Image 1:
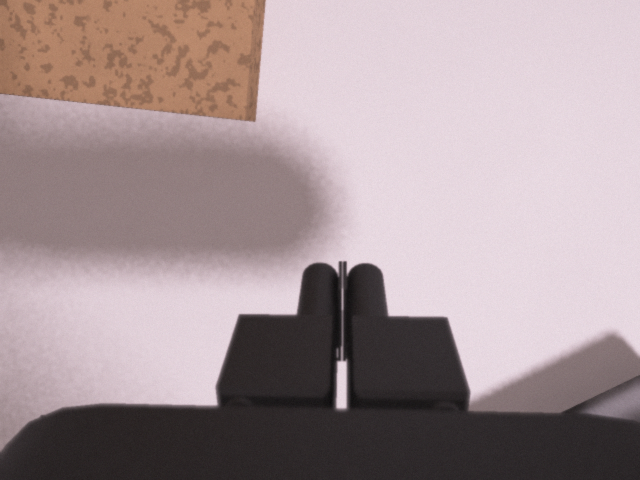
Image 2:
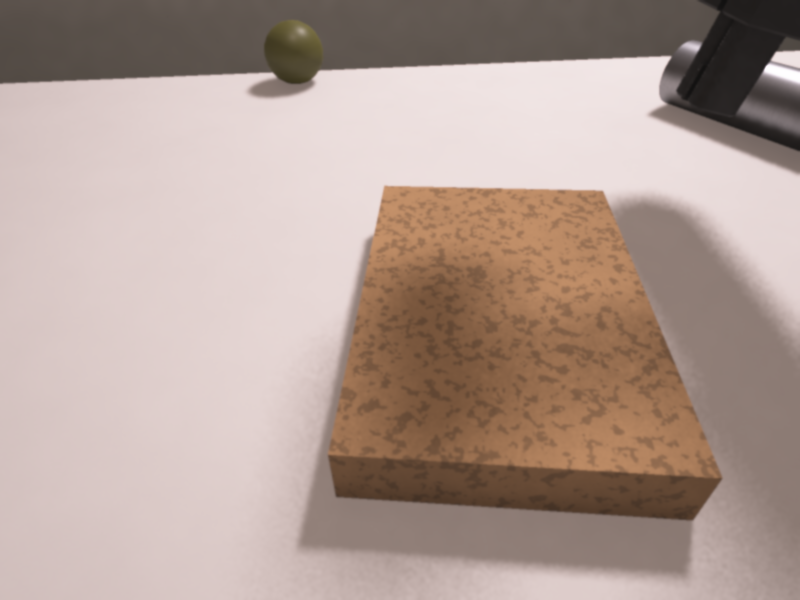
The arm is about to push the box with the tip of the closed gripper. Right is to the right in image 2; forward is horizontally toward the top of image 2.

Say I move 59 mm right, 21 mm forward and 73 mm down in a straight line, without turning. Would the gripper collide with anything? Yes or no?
Yes
